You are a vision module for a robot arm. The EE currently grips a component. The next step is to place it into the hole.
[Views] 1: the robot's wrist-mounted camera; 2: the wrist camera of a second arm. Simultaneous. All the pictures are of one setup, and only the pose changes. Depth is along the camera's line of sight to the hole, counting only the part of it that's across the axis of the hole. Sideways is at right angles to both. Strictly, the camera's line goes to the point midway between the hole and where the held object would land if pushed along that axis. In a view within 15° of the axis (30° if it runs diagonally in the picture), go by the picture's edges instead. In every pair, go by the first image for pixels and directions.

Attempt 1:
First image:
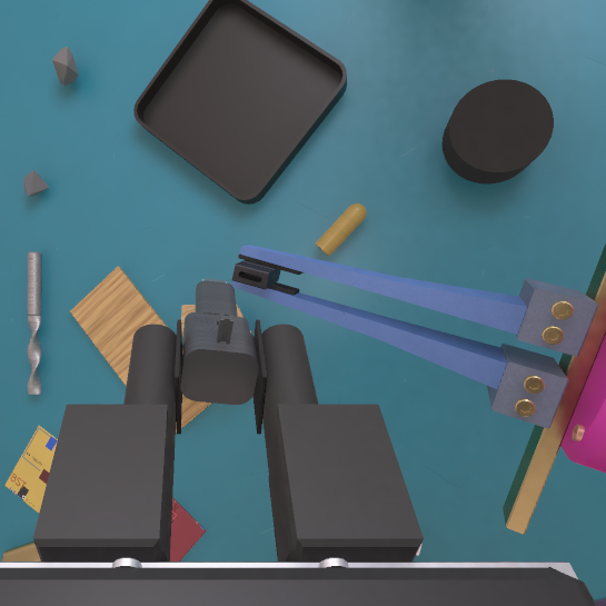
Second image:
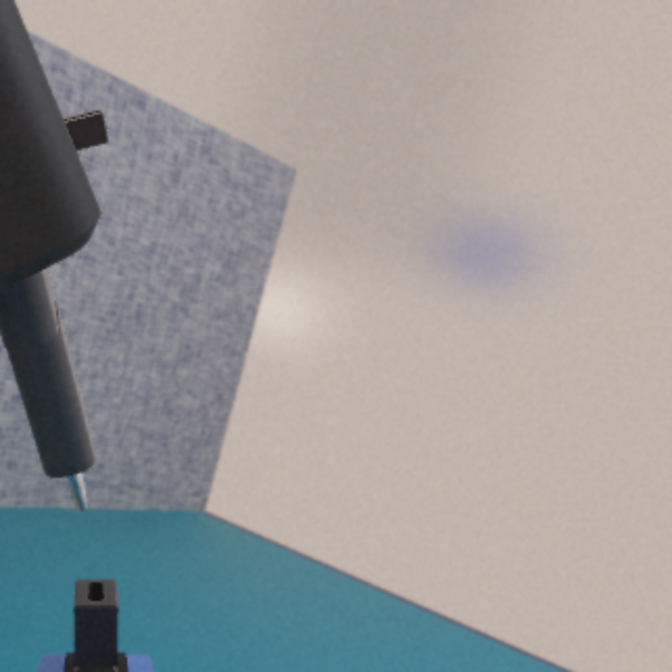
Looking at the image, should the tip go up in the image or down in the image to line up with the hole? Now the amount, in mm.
Down, 4.2 mm

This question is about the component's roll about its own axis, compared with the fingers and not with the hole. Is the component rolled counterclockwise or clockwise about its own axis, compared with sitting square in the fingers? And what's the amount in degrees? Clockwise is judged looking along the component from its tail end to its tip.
Clockwise, 7°

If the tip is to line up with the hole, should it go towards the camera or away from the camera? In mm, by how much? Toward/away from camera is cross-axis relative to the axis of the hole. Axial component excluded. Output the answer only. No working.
Towards, 8.7 mm
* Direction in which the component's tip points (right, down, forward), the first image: [0.00, -0.46, 0.89]

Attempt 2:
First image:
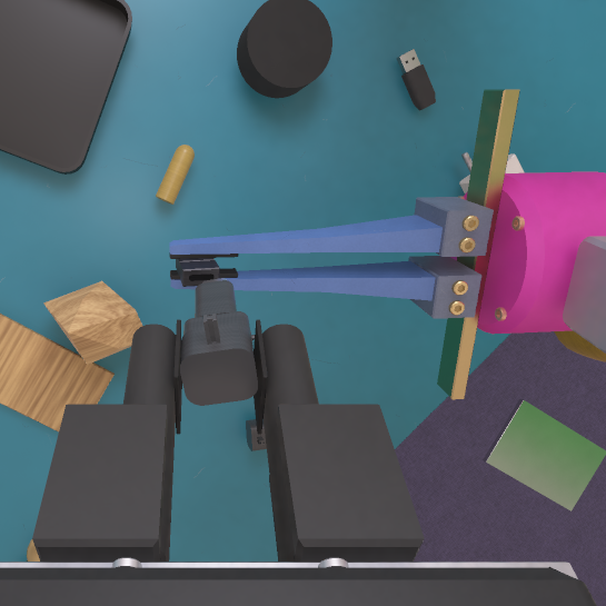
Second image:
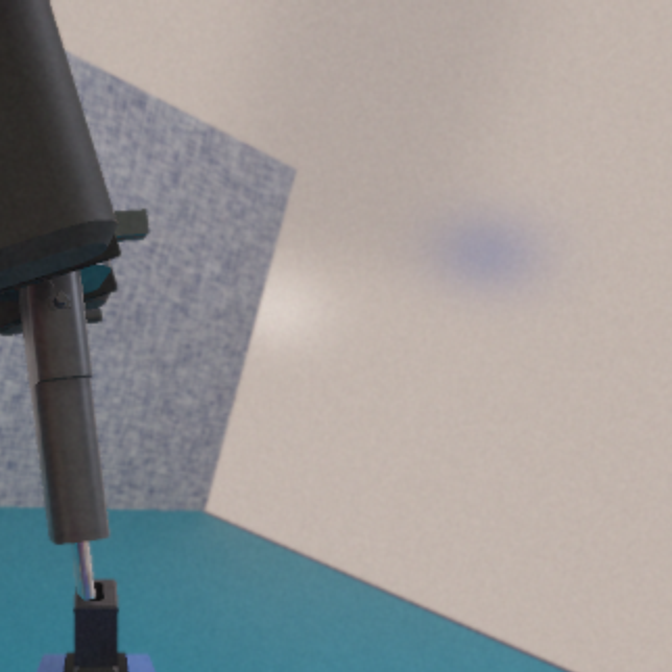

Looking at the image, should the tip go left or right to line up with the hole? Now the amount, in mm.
Left, 3.3 mm

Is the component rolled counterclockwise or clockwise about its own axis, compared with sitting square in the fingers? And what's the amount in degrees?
Counterclockwise, 10°

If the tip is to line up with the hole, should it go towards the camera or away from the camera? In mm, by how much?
Towards, 3.2 mm
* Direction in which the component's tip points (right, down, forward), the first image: [0.00, -0.46, 0.89]
